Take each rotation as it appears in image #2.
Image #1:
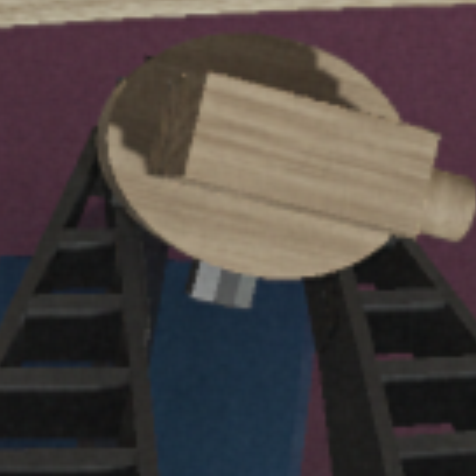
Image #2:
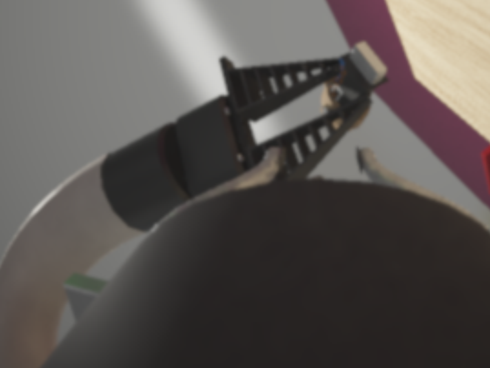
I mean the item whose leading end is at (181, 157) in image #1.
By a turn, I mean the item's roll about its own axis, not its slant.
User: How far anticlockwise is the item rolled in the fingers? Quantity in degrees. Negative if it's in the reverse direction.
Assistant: 13.5
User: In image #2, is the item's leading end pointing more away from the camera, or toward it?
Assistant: Toward
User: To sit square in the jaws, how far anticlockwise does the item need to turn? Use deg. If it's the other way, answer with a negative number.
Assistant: -13.5
